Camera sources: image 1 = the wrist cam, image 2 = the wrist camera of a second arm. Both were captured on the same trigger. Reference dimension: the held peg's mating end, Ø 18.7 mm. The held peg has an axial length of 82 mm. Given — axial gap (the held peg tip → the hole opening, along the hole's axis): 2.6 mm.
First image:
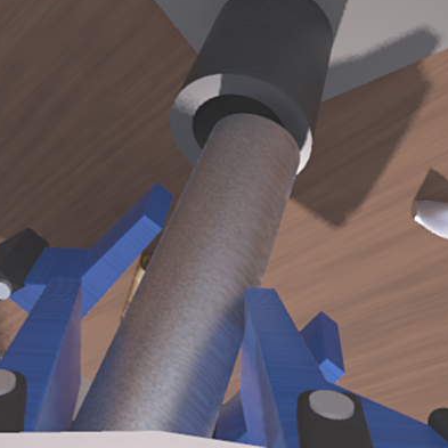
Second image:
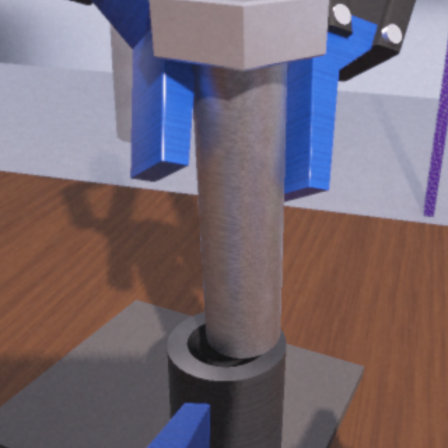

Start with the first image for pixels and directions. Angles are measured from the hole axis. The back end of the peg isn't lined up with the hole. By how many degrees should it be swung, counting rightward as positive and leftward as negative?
+3°

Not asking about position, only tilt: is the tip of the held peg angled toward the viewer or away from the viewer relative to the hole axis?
Toward

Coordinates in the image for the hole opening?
[238, 133]

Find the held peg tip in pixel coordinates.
[254, 148]

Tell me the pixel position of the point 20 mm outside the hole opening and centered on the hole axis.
[215, 198]

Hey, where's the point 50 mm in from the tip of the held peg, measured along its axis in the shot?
[166, 369]

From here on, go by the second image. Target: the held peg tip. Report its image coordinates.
[243, 331]

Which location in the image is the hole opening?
[227, 341]

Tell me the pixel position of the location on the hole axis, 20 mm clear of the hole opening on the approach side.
[227, 271]

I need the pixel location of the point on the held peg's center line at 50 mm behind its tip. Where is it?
[240, 148]

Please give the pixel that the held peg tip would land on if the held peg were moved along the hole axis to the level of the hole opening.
[243, 339]

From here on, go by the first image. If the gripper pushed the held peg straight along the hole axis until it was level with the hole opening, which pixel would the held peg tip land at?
[257, 140]

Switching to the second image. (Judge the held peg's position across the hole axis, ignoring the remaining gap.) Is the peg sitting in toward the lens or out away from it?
out

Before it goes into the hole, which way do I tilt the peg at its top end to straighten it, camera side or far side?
Far side

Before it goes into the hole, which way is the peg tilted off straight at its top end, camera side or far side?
Camera side
